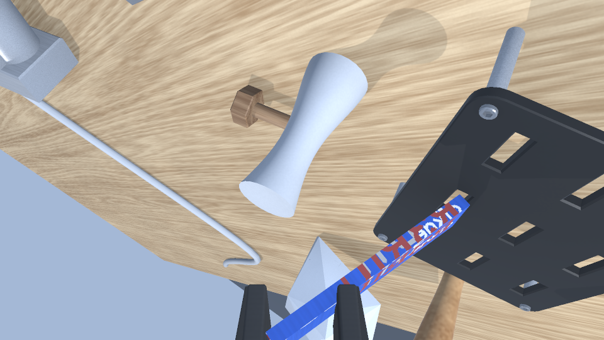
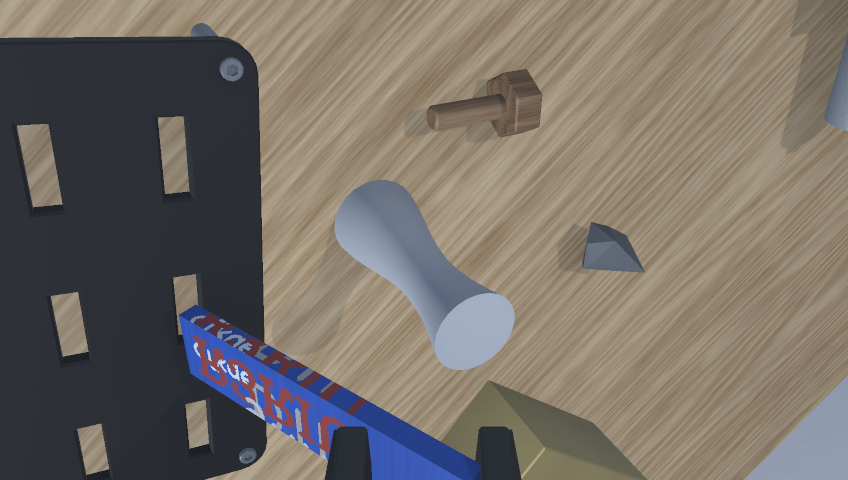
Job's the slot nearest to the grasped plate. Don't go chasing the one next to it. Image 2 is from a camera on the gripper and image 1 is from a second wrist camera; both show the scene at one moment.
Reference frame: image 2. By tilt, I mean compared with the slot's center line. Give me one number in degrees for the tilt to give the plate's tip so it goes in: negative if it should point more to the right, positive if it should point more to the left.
-29°

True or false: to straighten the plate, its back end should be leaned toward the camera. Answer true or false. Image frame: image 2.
true

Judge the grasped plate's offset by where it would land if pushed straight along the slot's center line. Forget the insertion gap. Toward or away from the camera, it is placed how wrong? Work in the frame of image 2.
Too far away from the camera

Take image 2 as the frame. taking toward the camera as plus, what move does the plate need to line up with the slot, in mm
+4.6 mm

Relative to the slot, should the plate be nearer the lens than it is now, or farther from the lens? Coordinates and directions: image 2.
Nearer

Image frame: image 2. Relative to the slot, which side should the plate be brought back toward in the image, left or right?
Right

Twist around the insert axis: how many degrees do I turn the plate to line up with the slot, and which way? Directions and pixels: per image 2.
5°, clockwise
